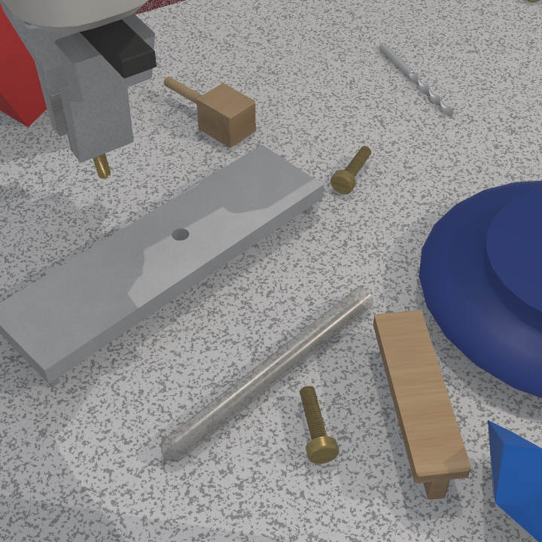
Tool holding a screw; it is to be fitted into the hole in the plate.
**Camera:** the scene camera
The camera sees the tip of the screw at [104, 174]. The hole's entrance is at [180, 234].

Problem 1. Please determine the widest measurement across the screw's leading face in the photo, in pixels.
13 px
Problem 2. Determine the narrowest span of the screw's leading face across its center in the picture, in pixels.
9 px
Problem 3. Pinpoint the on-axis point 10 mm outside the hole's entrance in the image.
[178, 213]
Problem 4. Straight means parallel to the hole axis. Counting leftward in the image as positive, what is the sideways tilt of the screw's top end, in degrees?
4°
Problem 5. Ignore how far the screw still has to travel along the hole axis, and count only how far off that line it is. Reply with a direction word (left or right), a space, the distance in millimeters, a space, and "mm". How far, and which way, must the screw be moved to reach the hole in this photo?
right 23.9 mm
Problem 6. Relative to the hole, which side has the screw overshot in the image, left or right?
Left
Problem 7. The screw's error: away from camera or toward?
Away from the camera.
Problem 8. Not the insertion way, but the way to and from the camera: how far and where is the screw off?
36.6 mm too far from the camera
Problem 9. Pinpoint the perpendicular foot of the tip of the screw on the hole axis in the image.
[180, 231]
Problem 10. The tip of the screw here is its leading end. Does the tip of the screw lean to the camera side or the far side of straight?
It leans to the far side, by 5°.
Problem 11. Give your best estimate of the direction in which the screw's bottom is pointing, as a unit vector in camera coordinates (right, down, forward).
[0.06, 0.61, 0.79]
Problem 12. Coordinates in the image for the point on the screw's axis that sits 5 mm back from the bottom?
[101, 165]
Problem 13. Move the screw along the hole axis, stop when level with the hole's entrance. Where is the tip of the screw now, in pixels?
[105, 177]
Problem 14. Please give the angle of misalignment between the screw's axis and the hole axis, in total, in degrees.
7°
